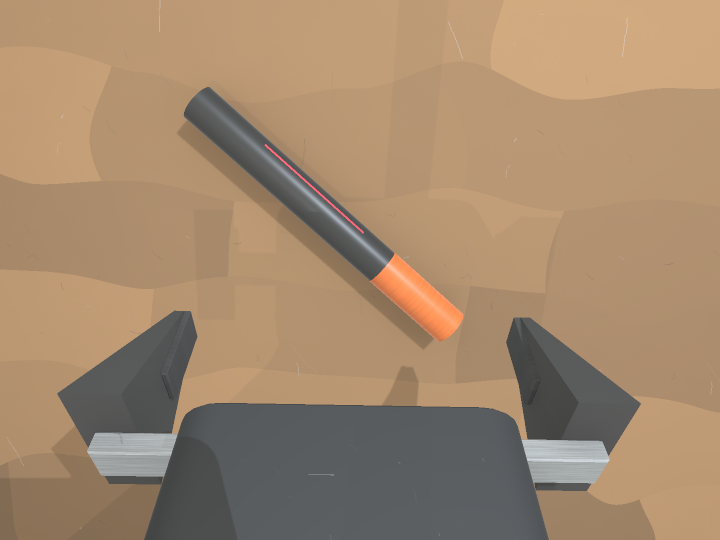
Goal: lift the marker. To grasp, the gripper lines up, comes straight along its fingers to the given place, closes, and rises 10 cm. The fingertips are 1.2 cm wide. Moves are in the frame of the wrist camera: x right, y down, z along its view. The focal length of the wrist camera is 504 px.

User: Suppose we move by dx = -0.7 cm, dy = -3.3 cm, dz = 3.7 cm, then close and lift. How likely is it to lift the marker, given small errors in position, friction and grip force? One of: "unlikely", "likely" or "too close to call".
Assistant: unlikely

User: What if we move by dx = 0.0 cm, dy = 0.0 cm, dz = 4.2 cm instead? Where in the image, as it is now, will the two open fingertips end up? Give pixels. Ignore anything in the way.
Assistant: (228, 311) and (479, 316)

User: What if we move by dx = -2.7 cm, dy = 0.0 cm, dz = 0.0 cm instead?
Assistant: (112, 323) and (427, 329)
